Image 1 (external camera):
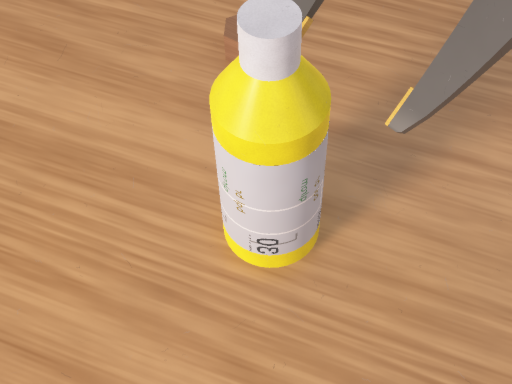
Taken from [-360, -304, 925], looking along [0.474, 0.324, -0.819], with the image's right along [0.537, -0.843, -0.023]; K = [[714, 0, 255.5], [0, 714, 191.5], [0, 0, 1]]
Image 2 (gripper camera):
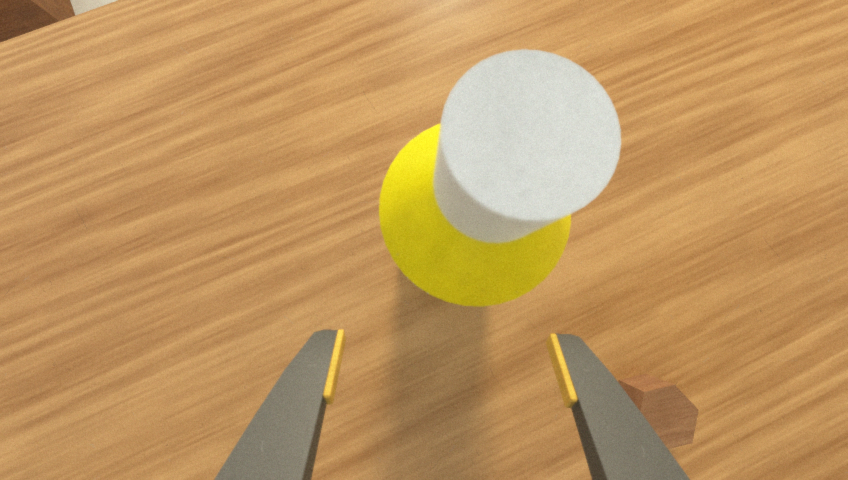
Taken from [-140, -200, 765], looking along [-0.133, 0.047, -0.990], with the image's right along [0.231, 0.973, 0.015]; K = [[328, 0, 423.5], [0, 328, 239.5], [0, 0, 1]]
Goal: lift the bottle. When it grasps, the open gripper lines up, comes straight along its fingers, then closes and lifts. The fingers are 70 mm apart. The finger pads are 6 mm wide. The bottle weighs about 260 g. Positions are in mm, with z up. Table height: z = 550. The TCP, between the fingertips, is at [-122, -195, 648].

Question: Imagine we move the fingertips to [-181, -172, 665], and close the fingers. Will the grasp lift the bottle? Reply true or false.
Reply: true

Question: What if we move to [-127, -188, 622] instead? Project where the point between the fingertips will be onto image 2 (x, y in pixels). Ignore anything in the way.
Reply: [454, 310]

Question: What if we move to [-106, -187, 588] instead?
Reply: [458, 344]
